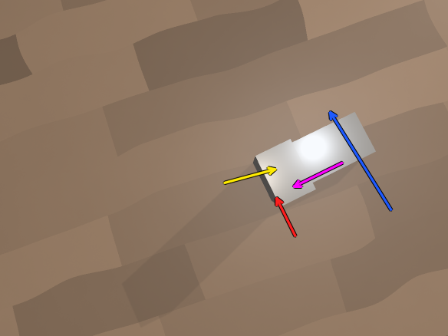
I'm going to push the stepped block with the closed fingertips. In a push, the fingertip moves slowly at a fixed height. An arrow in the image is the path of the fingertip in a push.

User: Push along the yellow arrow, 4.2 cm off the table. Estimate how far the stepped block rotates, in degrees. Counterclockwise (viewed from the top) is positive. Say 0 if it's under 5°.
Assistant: 0
